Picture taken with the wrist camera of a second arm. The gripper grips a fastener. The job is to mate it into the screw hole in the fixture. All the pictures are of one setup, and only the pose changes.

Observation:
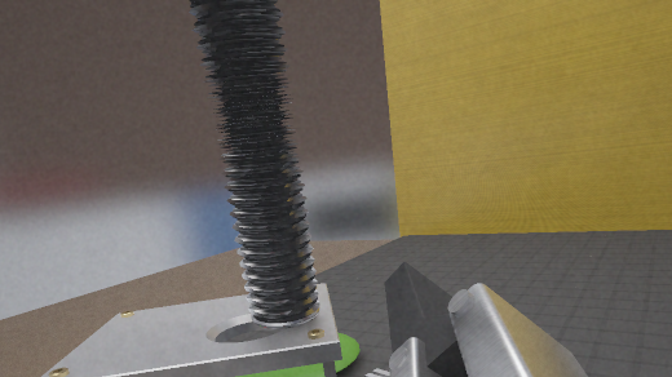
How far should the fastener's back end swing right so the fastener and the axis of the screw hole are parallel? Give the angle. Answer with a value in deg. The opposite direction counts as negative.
-1
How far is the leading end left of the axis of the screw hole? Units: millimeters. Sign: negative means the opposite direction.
-10.4
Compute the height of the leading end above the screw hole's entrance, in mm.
1.9

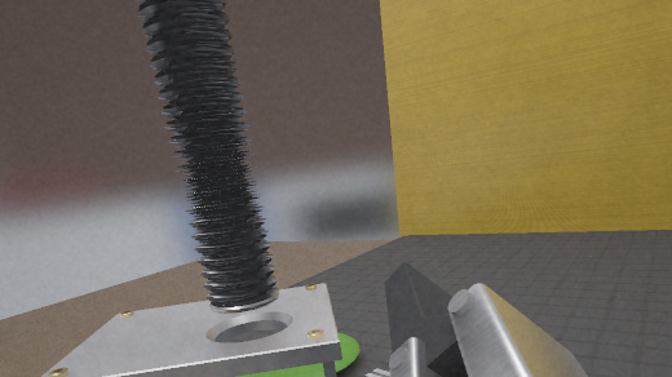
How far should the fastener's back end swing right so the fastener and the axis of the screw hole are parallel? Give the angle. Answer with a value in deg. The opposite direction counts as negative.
0
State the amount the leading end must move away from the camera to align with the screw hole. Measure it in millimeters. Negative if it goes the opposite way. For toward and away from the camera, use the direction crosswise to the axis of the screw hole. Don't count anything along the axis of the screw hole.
0.0
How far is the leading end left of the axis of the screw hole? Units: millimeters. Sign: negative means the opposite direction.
0.0
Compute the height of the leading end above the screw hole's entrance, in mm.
7.0

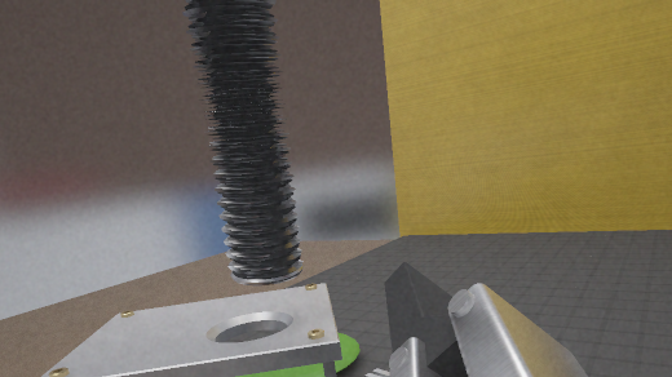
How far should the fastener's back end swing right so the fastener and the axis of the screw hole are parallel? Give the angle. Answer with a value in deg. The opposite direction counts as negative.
-2
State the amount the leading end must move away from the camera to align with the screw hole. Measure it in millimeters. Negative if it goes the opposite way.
2.0
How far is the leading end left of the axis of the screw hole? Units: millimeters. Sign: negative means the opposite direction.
-7.4
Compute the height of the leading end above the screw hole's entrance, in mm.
14.4

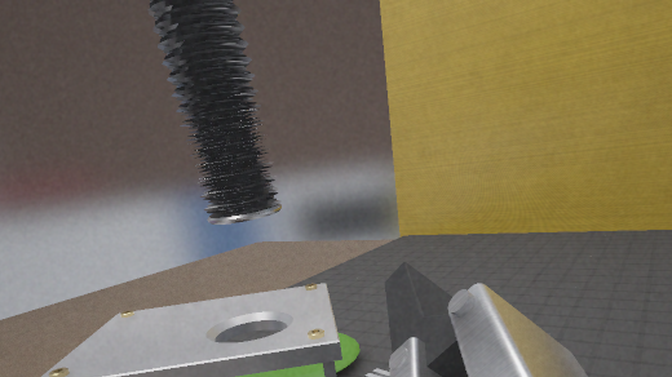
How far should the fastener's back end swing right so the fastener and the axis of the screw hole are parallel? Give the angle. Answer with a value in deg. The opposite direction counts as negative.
3
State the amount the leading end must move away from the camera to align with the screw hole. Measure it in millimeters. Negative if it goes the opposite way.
1.4
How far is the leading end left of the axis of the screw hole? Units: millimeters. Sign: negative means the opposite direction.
-4.7
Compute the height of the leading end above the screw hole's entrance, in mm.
30.0

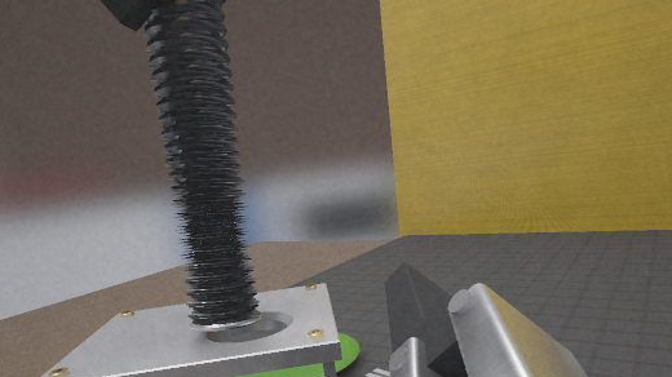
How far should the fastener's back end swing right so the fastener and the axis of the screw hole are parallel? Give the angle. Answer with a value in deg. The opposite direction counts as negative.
-5
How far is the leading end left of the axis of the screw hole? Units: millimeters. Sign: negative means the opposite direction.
6.2
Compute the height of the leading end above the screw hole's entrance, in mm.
1.9
